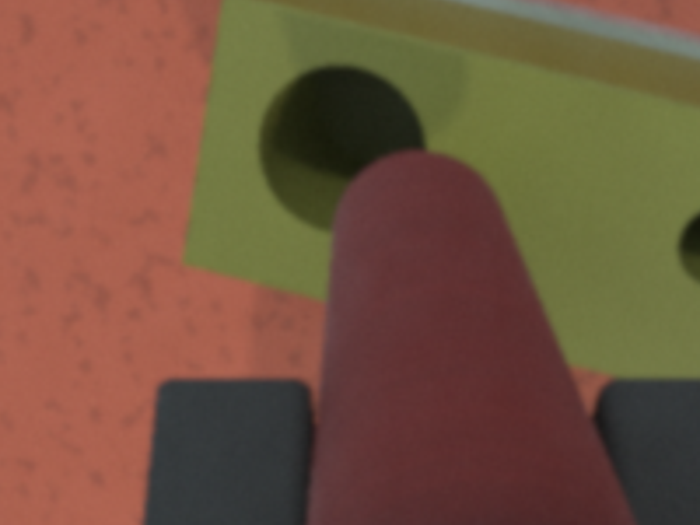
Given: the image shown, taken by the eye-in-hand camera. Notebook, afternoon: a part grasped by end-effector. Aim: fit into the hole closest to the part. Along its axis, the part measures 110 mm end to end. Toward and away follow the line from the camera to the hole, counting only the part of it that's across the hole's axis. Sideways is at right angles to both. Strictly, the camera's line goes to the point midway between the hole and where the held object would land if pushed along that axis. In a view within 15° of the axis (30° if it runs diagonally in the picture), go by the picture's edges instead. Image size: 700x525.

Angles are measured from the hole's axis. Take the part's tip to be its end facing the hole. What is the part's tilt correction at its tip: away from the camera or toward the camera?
The tip needs 6.7° toward the camera.
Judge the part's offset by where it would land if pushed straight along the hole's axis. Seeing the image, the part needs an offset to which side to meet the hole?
The left
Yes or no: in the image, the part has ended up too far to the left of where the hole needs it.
No
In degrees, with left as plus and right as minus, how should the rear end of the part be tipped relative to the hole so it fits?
+7.3°
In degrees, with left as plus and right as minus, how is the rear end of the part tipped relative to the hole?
-7.3°
